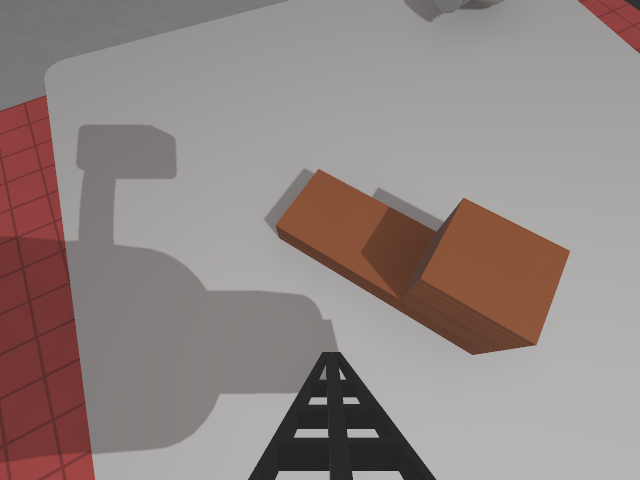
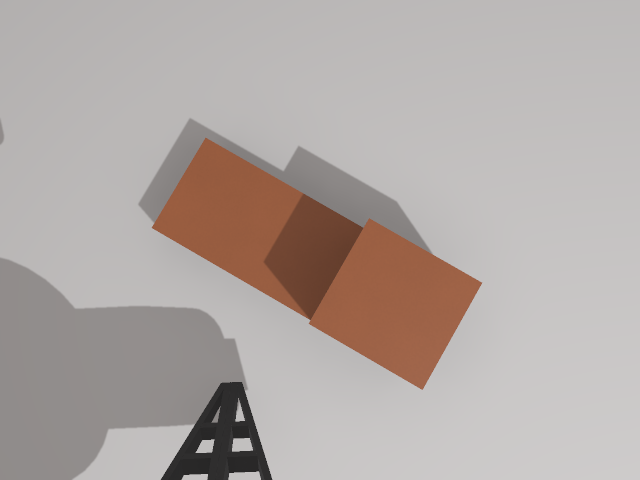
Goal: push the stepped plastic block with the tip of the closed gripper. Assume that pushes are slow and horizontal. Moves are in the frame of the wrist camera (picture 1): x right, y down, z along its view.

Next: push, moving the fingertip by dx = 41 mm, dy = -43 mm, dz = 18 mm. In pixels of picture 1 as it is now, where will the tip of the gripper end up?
(405, 264)

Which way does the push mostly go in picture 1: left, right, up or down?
up

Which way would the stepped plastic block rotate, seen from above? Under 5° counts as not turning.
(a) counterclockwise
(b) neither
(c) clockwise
c
